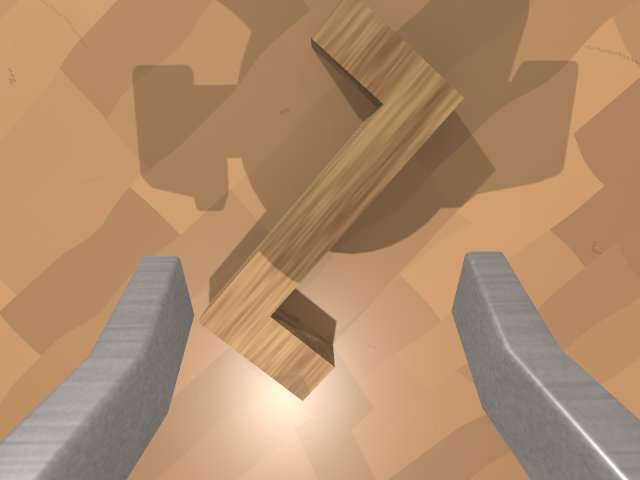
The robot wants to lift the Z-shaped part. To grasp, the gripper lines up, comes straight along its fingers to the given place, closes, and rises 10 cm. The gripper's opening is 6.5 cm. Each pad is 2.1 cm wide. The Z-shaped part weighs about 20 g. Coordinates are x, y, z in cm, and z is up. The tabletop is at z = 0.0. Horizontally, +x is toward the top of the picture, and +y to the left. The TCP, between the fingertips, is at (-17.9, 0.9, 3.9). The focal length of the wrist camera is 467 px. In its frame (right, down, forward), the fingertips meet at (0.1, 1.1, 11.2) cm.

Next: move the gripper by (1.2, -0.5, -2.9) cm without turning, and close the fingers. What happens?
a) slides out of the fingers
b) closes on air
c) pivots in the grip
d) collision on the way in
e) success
e

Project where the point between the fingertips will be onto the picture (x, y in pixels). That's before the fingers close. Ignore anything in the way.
(337, 214)

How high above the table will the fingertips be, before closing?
1.0 cm
